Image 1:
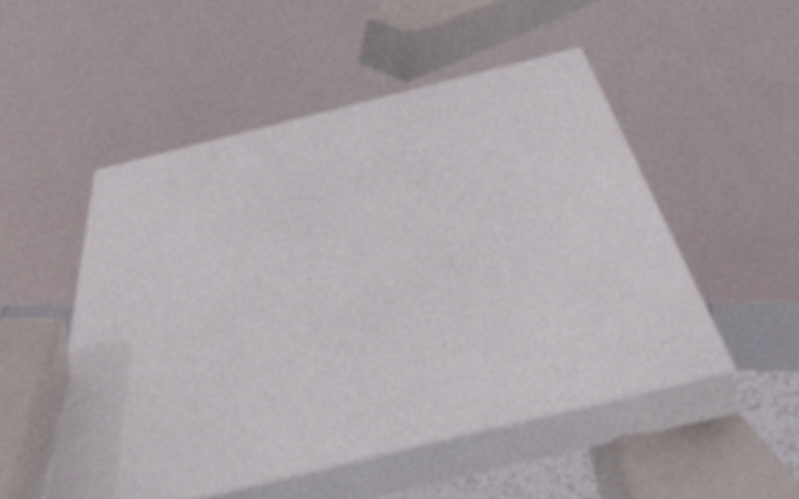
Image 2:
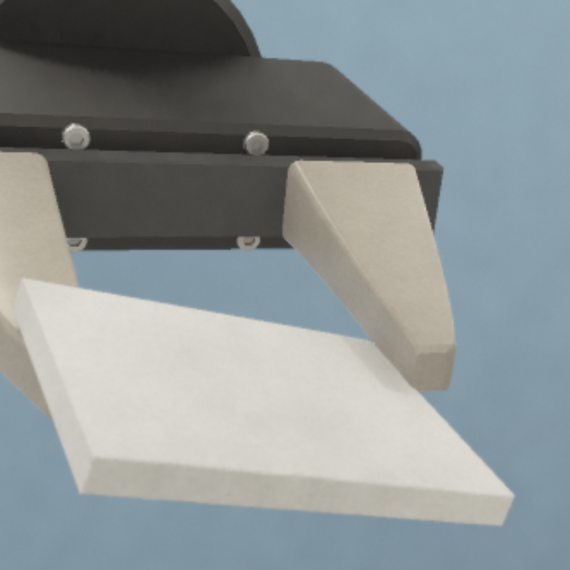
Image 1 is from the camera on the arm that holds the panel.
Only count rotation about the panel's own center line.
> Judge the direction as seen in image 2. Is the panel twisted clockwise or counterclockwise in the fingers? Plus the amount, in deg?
Clockwise, 14°
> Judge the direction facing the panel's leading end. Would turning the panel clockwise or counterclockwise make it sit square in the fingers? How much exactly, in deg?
Counterclockwise, 14°
